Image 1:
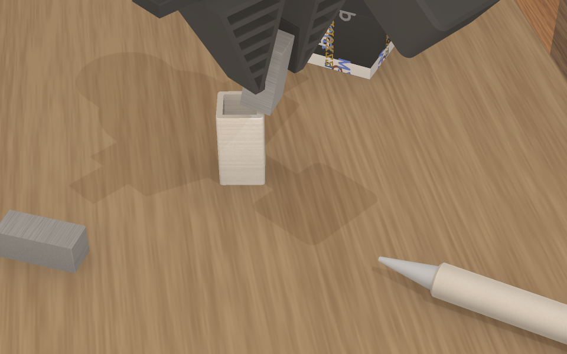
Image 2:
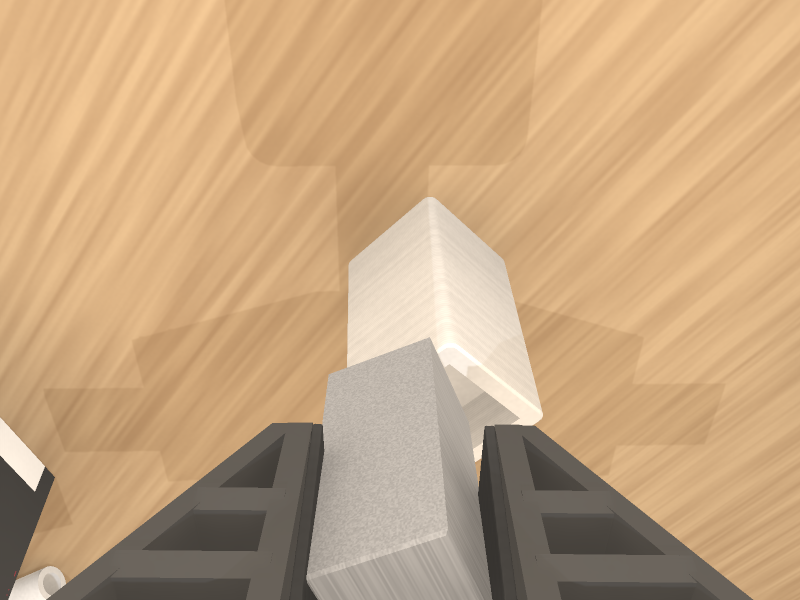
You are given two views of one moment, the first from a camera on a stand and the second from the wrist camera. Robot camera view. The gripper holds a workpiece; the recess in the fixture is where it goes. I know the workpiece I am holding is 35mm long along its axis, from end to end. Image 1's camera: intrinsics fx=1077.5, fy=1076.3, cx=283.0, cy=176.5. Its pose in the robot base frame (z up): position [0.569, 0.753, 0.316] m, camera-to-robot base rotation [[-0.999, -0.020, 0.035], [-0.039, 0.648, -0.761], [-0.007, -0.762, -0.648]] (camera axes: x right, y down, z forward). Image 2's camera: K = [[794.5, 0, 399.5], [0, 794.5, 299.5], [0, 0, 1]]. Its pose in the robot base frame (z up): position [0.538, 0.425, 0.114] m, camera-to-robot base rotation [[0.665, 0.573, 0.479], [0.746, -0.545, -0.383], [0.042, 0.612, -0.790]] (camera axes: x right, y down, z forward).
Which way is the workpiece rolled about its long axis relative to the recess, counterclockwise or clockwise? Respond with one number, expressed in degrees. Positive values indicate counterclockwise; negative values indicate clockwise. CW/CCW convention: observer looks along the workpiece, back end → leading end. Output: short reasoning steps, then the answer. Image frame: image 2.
Across its leading end, its midline runs from (351, 414) to (449, 379)
Matched to the recess, that would run from (362, 428) to (438, 364)
So it's rolled about 22° clockwise
Answer: -22
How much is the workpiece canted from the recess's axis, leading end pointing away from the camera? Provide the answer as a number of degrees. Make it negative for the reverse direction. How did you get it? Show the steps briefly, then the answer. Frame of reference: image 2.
If it were straight, the workpiece would be seen about 45° from end-on
It's seen about 33° from end-on
Its back end leans 45 - 33 = 12° towards the camera, so its leading end points away from the camera
Answer: 12
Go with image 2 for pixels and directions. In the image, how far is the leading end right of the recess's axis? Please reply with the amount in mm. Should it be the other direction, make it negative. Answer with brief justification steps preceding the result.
Leading end at (399, 397), recess at (445, 419)
Gap along the axis ≈ 1.8 mm
Pushed straight in, it lands at (399, 387)
Its miss has a component of 42.9 px left
Scale that way ≈ 7.33 px/mm
Offset = 42.9 / 7.33 = 5.9 mm
Answer: -5.9
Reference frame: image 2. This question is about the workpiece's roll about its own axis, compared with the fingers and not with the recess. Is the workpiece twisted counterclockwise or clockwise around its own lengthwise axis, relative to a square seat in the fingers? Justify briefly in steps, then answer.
Across its leading end, its midline runs from (351, 414) to (449, 379)
Square in the fingers, that would run from (346, 396) to (453, 397)
So it's rolled about 23° counterclockwise
Answer: counterclockwise
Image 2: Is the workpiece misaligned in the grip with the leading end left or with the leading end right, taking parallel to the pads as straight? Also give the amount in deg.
1° left
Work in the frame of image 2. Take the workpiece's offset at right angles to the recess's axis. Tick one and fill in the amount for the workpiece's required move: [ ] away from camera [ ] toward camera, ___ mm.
Away from camera, 6.9 mm
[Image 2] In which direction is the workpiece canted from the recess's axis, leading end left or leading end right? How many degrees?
1° right
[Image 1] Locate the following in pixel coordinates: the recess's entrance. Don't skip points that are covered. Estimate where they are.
(240, 104)
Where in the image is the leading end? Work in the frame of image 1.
(261, 100)
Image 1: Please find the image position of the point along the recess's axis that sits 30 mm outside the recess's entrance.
(237, 46)
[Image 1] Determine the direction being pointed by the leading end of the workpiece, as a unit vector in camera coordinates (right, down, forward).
[-0.16, 0.67, 0.72]
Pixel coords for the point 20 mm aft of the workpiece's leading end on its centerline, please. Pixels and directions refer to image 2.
(402, 497)
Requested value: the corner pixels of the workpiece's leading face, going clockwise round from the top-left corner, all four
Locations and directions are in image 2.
(328, 372), (429, 335), (468, 420), (372, 453)
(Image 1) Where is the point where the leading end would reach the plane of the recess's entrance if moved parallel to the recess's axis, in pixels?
(261, 104)
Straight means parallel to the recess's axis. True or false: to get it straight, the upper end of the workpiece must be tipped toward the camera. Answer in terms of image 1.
False
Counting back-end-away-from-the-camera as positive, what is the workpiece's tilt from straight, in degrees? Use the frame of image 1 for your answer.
-7 degrees
